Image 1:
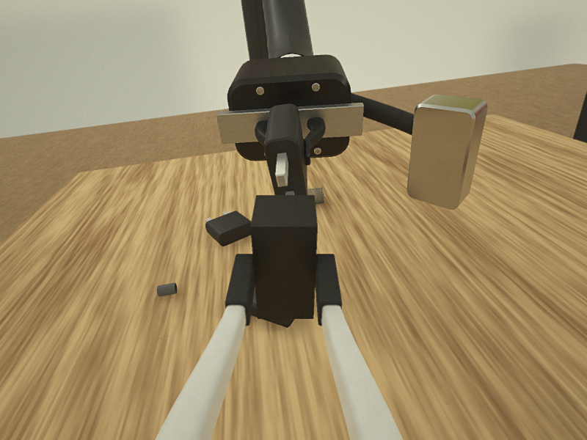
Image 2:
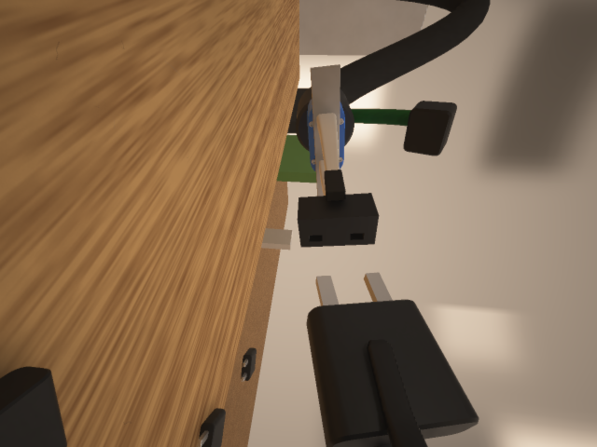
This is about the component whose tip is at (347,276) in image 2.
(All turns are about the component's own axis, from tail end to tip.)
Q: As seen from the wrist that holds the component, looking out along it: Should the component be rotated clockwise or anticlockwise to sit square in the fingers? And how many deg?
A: 5.1 degrees anticlockwise
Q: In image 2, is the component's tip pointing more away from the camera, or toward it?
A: Away
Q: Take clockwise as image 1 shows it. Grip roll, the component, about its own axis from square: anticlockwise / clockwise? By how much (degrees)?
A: 5.1 degrees anticlockwise
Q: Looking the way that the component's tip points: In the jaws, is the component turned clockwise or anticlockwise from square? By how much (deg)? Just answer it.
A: 5.1 degrees clockwise
